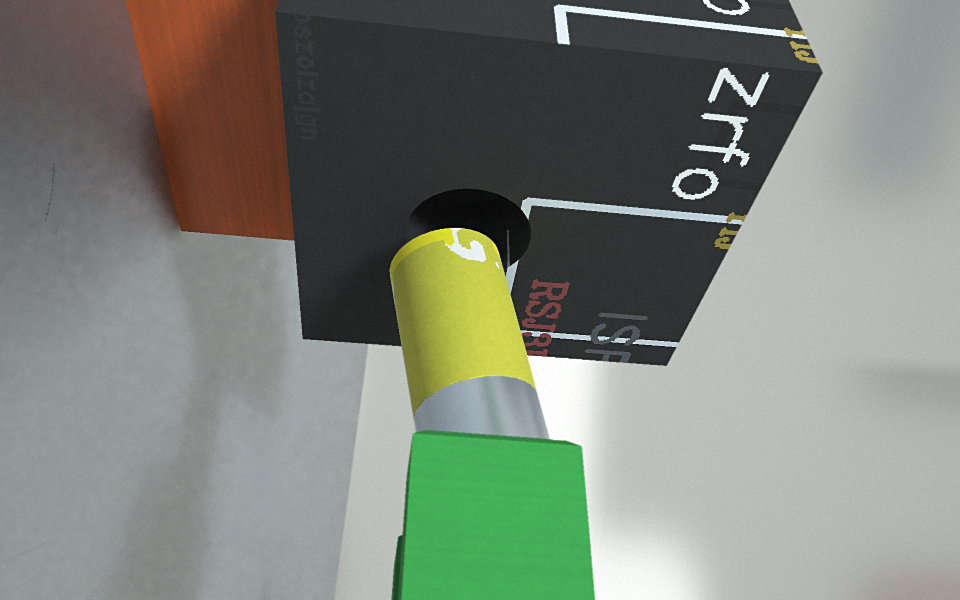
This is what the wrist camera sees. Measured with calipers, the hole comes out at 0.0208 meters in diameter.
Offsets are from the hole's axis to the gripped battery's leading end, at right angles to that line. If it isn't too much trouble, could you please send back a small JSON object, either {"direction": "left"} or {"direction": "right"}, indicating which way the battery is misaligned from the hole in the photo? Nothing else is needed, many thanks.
{"direction": "left"}
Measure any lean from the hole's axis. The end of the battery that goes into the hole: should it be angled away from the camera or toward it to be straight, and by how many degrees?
Away from the camera, 2°
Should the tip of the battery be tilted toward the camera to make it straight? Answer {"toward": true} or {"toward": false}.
{"toward": false}
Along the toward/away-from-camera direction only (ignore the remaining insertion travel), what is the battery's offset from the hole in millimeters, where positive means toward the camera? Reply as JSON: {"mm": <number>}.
{"mm": -3.3}
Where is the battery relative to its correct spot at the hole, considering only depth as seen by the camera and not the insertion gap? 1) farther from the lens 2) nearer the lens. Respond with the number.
1
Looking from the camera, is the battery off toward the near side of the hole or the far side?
Far side
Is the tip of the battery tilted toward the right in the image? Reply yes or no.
no
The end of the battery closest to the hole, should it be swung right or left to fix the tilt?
It should be swung right.
